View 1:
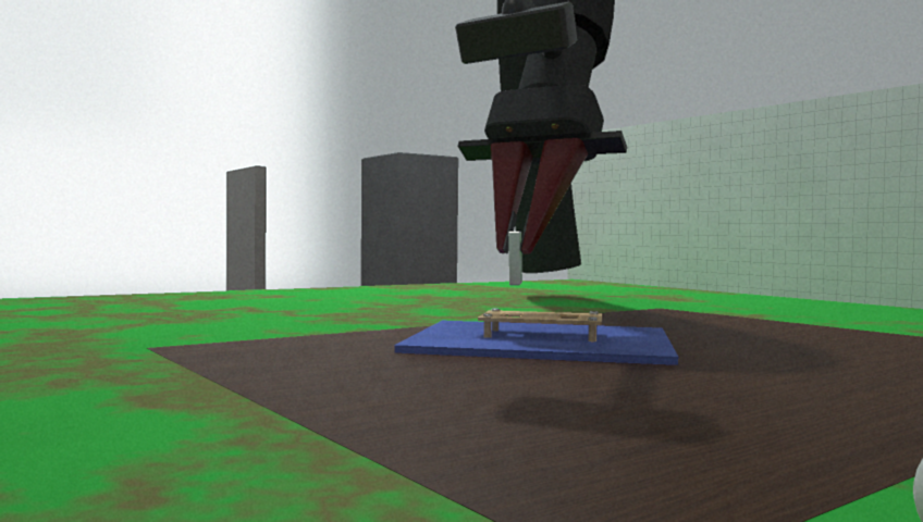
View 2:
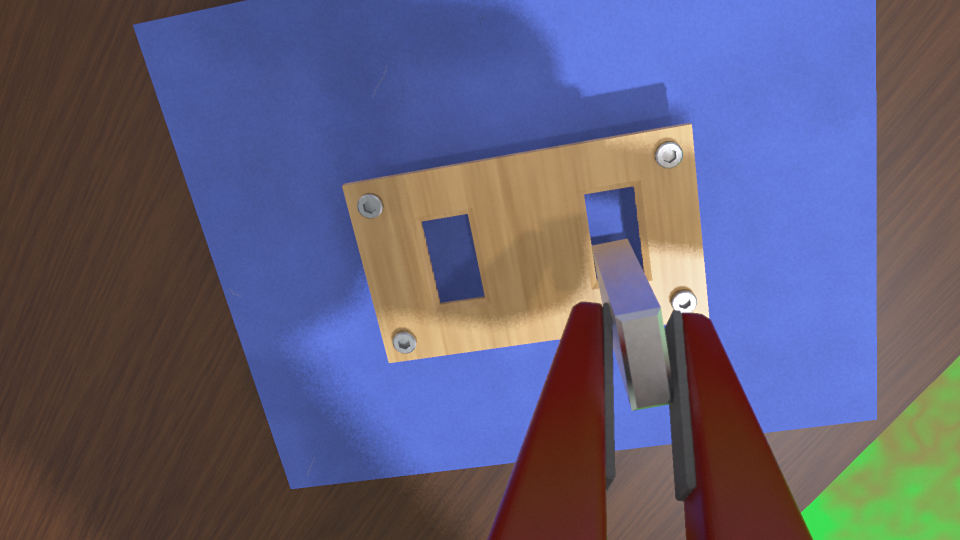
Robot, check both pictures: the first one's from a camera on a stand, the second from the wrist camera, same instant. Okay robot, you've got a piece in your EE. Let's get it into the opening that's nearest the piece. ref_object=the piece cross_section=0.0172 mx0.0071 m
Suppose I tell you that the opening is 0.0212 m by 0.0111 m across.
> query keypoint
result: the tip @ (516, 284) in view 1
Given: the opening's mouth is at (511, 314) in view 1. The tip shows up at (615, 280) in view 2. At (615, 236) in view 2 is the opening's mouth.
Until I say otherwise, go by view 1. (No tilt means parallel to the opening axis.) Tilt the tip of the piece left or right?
Left
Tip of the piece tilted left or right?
Right
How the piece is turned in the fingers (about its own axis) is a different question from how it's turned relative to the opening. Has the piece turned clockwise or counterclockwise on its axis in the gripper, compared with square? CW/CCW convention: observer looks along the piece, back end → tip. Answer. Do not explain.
counterclockwise
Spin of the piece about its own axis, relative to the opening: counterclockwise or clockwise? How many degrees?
counterclockwise, 2 deg
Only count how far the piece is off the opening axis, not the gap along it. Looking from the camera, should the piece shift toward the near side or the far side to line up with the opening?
Near side
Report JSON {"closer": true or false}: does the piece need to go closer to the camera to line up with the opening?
{"closer": true}
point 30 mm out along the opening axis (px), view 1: (512, 269)
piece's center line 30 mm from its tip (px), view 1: (515, 239)
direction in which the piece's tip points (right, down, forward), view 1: [0.02, 1.00, 0.04]
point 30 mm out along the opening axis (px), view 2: (632, 286)
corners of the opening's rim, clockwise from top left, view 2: (584, 195), (634, 187), (645, 275), (597, 283)
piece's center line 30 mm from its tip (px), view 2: (640, 347)
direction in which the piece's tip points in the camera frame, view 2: [0.04, -0.35, 0.94]
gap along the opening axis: 20 mm
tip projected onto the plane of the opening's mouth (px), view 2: (606, 248)
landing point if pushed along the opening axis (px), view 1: (515, 314)
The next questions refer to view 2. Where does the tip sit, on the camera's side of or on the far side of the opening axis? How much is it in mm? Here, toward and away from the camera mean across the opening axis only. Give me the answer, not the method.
far side, 2 mm
